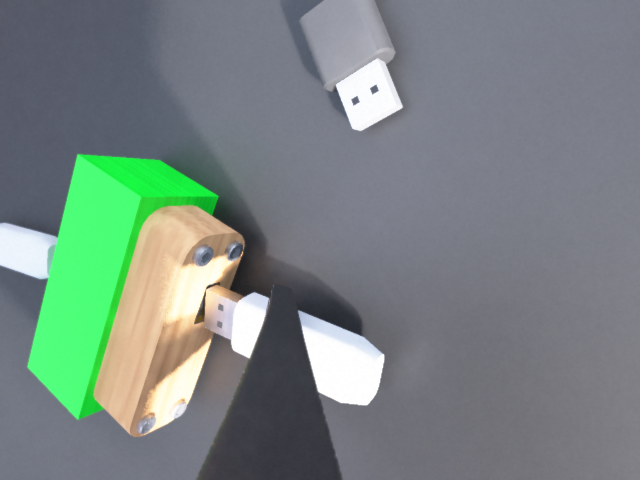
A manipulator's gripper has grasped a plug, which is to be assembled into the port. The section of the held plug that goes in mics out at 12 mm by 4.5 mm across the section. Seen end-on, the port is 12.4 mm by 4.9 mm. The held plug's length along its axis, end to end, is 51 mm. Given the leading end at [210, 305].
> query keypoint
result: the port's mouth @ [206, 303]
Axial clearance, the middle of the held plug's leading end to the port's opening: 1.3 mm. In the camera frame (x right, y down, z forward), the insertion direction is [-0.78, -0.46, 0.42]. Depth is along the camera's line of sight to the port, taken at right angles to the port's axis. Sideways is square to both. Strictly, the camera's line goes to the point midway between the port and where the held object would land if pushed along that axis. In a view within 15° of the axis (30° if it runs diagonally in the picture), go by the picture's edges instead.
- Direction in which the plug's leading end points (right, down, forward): [-0.85, -0.28, 0.44]
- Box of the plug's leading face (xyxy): [203, 284, 216, 327]

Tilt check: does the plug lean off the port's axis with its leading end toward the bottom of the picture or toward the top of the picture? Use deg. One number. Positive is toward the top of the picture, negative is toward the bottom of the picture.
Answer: -10

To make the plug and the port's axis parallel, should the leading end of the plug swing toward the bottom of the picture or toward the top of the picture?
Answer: Up
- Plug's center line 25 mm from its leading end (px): [283, 338]

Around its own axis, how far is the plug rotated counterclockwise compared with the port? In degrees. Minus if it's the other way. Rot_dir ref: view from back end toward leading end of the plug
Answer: +9

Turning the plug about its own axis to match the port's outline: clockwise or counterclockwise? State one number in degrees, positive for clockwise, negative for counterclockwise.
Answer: +9
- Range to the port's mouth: 14.7 cm
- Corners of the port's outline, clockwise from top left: [207, 285], [219, 282], [206, 319], [194, 323]

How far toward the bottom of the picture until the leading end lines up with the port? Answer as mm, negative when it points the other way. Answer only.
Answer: -0.1
